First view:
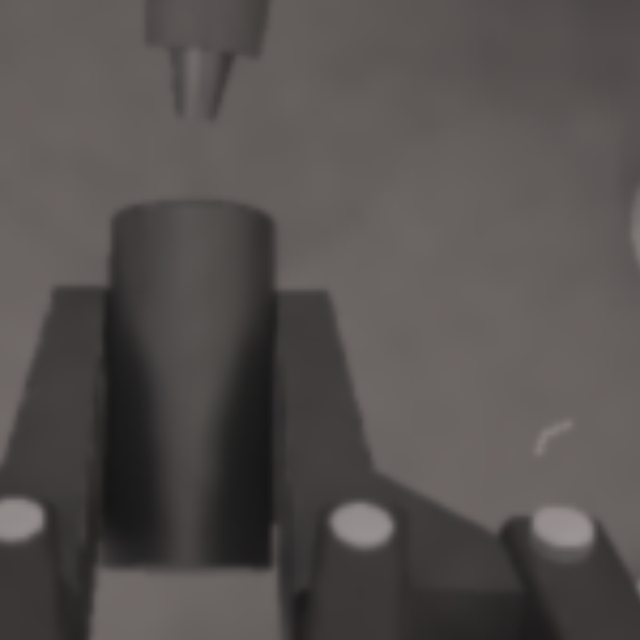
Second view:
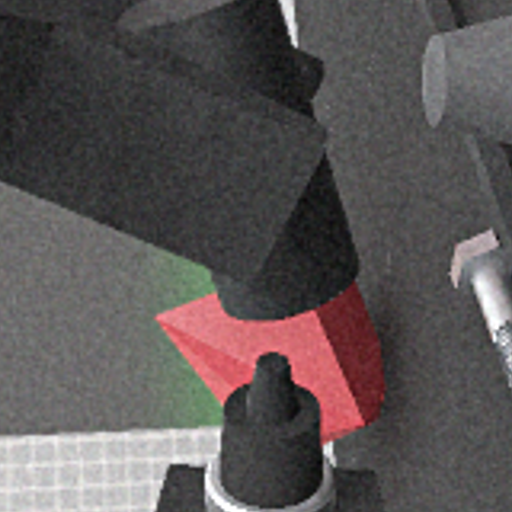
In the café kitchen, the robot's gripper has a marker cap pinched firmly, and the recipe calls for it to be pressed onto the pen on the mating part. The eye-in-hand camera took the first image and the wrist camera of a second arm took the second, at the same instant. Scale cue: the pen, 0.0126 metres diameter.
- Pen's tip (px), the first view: [195, 118]
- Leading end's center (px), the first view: [192, 219]
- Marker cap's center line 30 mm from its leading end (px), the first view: [187, 536]
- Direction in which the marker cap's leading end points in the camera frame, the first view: [0.01, -0.95, 0.32]
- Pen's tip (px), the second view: [273, 361]
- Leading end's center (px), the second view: [290, 284]
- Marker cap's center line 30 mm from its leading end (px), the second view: [203, 25]
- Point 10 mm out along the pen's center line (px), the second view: [274, 286]
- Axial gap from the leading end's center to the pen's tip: 10 mm
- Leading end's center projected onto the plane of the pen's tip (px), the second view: [288, 358]
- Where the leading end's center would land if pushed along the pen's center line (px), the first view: [203, 119]
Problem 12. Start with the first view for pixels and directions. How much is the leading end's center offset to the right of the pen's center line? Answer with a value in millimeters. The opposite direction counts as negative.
1
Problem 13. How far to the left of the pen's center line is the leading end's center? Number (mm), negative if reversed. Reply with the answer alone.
-1
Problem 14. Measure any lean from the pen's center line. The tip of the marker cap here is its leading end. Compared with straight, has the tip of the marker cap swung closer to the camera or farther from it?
farther
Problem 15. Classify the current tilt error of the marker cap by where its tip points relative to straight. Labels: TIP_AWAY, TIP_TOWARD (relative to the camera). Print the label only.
TIP_AWAY
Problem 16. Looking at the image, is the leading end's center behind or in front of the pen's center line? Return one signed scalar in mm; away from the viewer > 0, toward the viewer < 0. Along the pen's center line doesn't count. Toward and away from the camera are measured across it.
2
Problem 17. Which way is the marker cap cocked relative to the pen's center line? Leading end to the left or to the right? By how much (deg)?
Left, 5 deg
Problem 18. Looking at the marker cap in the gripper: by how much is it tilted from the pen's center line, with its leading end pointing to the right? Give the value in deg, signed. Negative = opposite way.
-5
